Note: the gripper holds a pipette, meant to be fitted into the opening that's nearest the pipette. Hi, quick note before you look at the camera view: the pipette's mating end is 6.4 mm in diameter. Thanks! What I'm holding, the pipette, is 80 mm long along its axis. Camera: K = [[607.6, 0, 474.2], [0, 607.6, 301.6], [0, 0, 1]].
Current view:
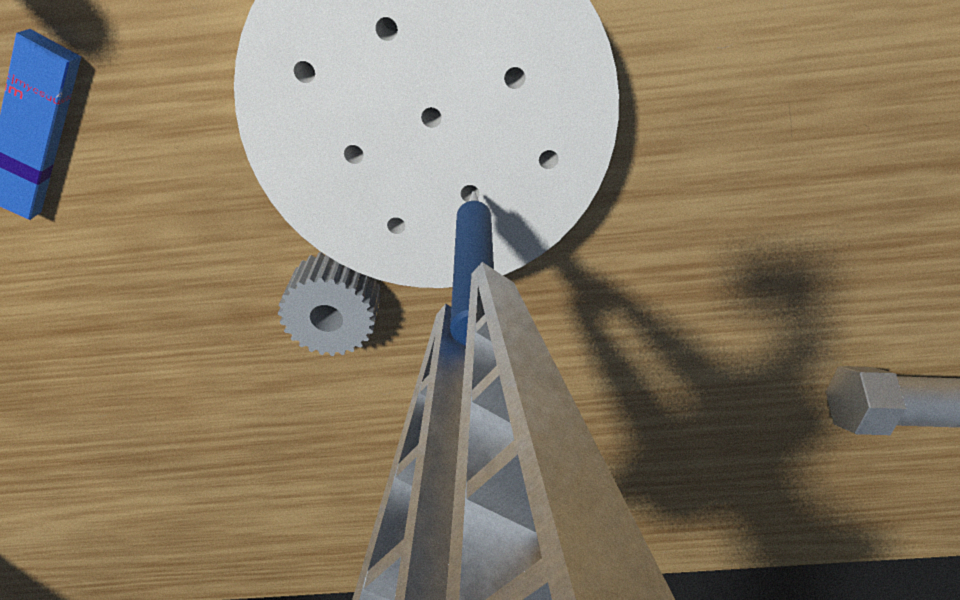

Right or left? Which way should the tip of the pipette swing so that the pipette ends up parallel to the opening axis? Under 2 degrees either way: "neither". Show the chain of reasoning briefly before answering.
Tip at (473,192)
30 mm back along its center line: (473,233)
If it were straight, that would be at (473,233)
The difference has a component of 0.0 px left
At about 3.29 px/mm, that's 0.0 / 3.29 = 0.0 mm
Its back end leans asin(0.0 / 30) = 0° that way
So: neither
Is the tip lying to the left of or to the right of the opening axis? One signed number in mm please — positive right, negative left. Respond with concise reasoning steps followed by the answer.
Tip at (473,192), opening at (470,193)
Gap along the axis ≈ 7.9 mm
Pushed straight in, it lands at (473,183)
Its miss has a component of 3.9 px right
Scale that way ≈ 2.8 px/mm
Offset = 3.9 / 2.8 = 1.4 mm
So: 1.4
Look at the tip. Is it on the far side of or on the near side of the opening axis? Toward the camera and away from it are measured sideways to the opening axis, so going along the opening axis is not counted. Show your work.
Tip at (473,192), opening at (470,193)
Gap along the axis ≈ 7.9 mm
Pushed straight in, it lands at (473,183)
Its miss has a component of 10.0 px to the near side
Scale that way ≈ 2.61 px/mm
Offset = 10.0 / 2.61 = 3.8 mm
So: Near side
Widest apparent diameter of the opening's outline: 19 px
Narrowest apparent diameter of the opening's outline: 18 px
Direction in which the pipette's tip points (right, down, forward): [0.00, -0.56, 0.83]
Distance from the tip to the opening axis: 4.1 mm
